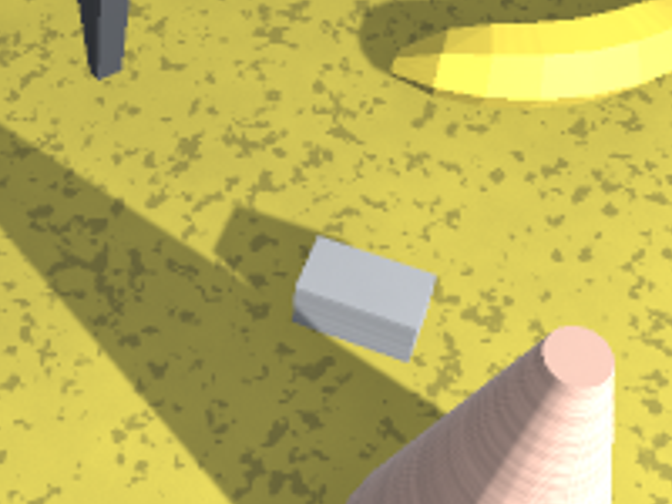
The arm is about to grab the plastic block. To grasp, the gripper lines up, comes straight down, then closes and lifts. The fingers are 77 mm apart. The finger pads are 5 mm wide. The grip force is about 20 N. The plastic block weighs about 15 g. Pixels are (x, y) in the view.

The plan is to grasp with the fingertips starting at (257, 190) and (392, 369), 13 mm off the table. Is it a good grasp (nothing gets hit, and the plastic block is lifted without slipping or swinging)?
No
